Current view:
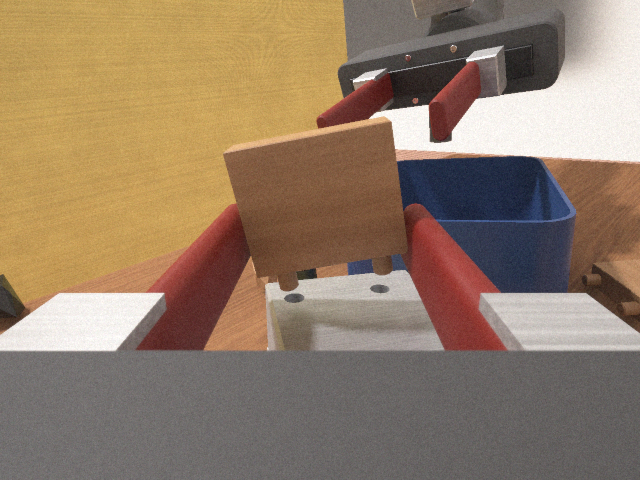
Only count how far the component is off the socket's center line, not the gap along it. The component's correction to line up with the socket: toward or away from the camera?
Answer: Away
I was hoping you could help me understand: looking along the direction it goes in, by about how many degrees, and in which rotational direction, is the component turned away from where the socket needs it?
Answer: 14° clockwise
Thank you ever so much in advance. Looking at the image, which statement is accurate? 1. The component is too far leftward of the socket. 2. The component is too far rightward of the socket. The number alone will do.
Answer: 1
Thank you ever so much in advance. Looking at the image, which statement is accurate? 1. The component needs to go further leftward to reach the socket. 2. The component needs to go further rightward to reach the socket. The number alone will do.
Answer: 2
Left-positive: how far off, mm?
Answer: 0.7 mm
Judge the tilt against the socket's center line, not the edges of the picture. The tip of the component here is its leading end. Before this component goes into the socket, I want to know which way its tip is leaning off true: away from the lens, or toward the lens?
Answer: Away from the lens
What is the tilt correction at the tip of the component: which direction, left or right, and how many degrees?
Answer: Left, 11°
